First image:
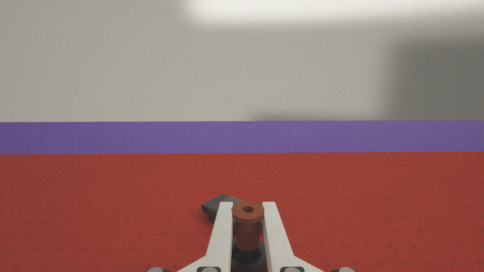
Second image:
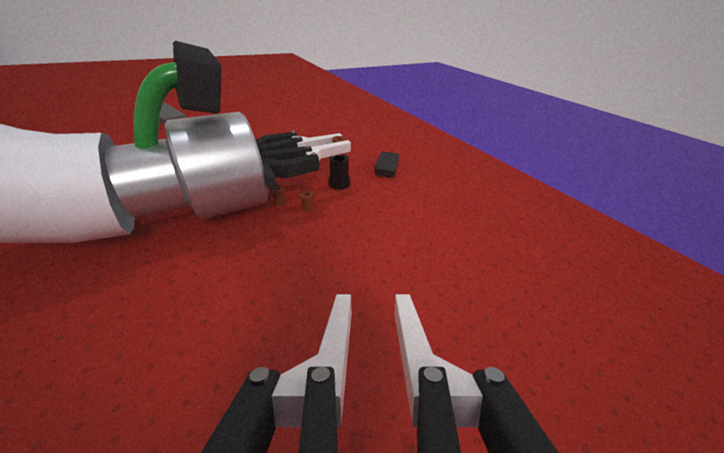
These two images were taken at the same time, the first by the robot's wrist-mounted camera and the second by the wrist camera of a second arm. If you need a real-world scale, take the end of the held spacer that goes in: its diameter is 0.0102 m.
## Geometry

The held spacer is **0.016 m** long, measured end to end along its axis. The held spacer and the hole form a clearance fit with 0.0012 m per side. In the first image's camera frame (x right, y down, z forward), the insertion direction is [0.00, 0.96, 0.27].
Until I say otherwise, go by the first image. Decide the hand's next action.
It's lined up and straight, so guide it straight in.
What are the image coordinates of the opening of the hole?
(245, 251)
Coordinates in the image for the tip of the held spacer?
(247, 243)
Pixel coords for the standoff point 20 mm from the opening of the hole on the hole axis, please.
(245, 211)
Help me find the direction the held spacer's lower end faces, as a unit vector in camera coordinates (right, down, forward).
[0.00, 0.96, 0.27]
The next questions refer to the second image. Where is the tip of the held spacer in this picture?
(339, 153)
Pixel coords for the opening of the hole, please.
(339, 157)
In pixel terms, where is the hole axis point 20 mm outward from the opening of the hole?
(338, 139)
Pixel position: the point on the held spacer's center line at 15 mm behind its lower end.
(339, 139)
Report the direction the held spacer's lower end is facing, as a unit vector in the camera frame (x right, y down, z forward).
[-0.05, 0.77, 0.63]
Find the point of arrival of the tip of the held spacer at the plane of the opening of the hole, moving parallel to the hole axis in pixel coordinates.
(339, 158)
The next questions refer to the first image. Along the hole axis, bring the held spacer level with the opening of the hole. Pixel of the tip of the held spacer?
(247, 251)
